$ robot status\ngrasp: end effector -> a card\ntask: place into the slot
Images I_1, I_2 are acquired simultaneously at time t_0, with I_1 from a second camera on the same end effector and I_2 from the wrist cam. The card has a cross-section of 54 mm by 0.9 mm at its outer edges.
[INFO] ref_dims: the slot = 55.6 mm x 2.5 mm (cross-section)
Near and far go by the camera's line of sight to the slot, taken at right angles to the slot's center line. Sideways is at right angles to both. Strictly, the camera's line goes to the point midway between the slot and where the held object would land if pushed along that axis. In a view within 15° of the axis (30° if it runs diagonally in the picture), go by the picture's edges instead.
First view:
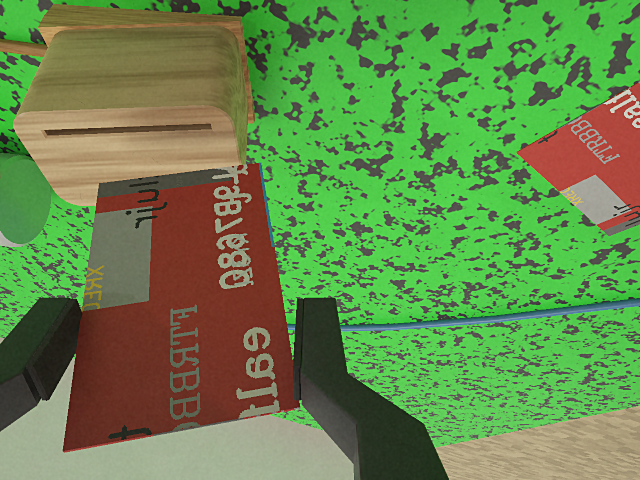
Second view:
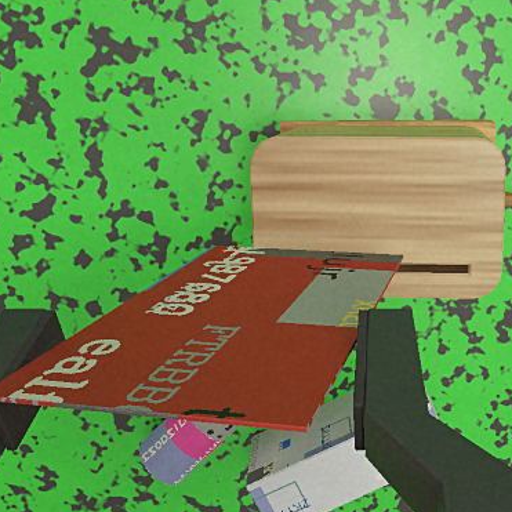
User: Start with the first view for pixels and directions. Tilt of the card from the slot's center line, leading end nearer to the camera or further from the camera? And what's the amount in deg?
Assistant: 5° further
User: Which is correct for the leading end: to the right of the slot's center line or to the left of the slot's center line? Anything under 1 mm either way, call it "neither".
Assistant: right
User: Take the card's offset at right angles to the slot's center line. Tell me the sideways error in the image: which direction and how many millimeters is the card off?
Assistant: Right, 19.2 mm
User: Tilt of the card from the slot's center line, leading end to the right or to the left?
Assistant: left
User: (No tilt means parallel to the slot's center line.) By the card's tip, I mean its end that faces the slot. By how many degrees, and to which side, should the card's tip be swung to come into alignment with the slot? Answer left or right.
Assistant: 6 degrees, right
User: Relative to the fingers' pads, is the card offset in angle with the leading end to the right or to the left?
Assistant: left
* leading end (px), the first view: (181, 173)
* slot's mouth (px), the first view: (128, 131)
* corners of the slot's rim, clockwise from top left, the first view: (43, 131), (210, 124), (211, 130), (46, 137)
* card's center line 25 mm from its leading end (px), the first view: (182, 229)
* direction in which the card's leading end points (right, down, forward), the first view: [-0.18, -0.77, 0.61]
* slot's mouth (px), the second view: (373, 268)
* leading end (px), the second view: (306, 251)
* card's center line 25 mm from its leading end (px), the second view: (274, 281)
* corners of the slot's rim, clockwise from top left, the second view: (279, 262), (468, 265), (468, 274), (280, 271)
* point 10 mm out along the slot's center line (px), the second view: (370, 278)
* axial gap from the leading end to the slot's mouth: 12.8 mm
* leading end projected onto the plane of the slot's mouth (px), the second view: (314, 240)
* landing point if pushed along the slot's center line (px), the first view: (185, 146)
